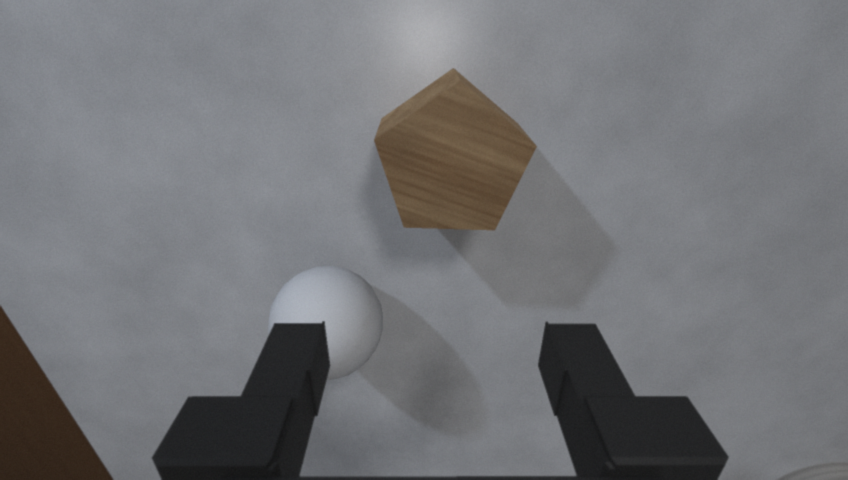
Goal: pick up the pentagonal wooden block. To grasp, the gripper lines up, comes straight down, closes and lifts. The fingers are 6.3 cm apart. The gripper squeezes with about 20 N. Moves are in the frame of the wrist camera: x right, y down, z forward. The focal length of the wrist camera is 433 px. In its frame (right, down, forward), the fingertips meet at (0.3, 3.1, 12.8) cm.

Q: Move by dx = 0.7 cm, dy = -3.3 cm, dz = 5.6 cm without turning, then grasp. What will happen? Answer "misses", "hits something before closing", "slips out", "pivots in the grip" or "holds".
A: holds
